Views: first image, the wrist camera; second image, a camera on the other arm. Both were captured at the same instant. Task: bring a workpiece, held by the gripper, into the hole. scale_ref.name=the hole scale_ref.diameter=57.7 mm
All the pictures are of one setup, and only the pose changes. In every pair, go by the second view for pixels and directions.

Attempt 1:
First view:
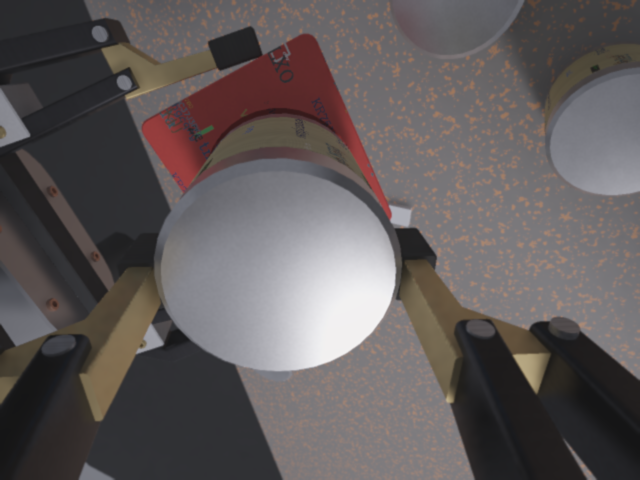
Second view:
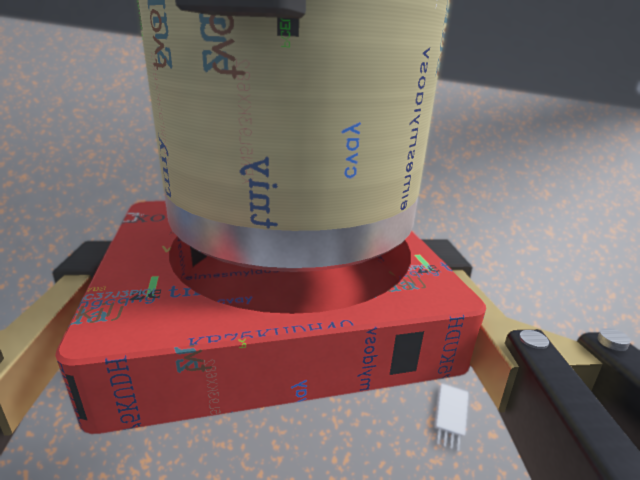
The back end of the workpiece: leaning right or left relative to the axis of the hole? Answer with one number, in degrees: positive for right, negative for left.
0

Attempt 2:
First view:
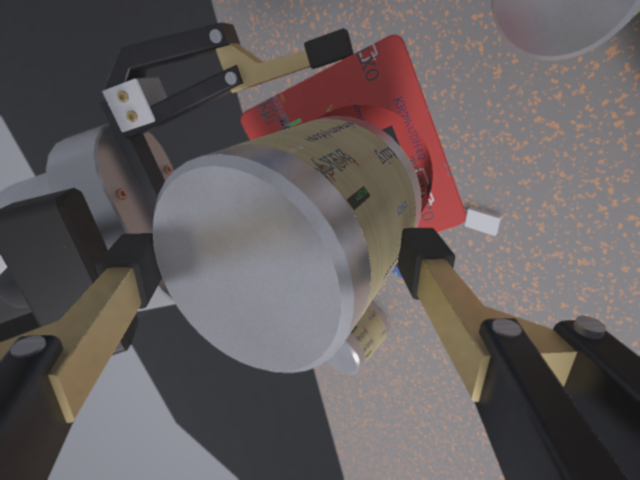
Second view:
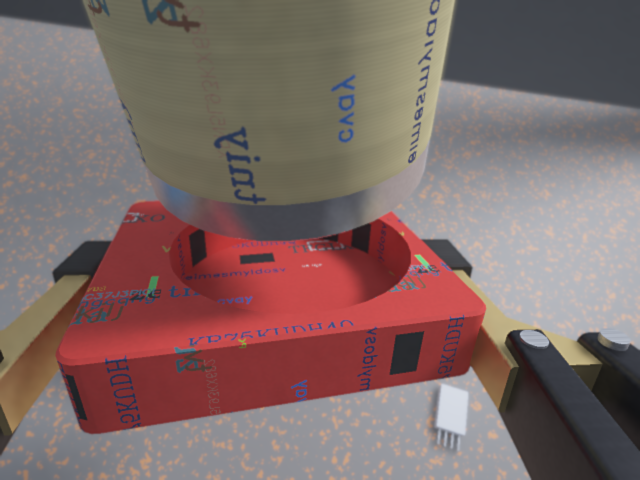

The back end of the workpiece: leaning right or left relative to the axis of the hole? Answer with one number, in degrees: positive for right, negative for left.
-5

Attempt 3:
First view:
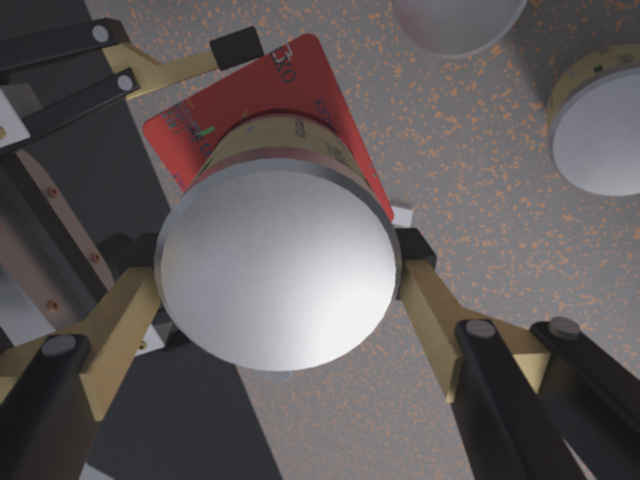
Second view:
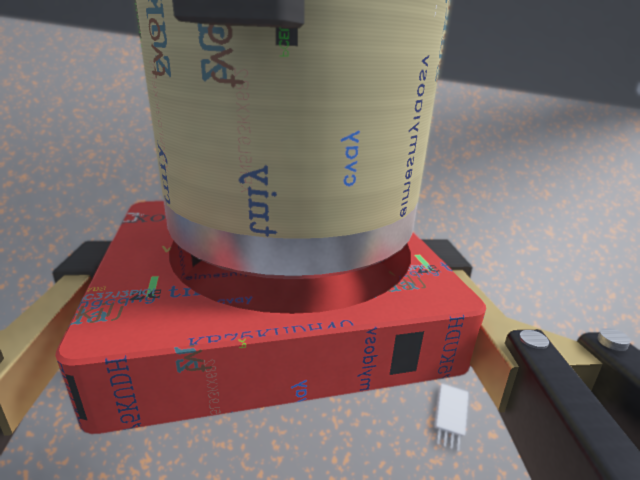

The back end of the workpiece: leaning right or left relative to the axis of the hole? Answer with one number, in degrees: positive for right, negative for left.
0
